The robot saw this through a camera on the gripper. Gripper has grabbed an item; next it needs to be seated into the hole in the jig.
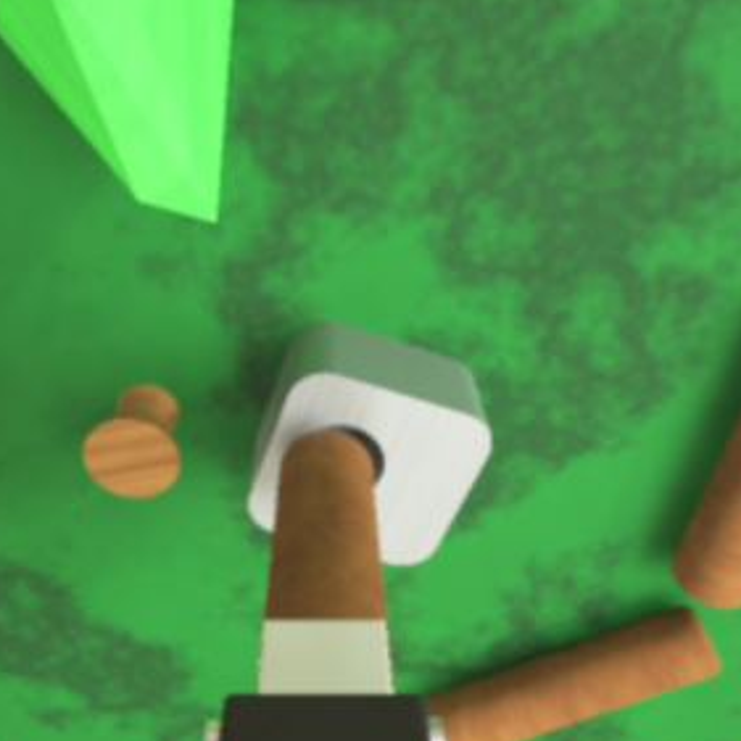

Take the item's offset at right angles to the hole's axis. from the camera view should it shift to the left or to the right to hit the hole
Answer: to the right
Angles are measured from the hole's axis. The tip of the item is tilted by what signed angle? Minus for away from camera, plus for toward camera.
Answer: -5°
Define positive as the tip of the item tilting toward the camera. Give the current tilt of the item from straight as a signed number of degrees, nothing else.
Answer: -5
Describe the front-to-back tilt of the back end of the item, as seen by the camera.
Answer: Leaning toward the camera
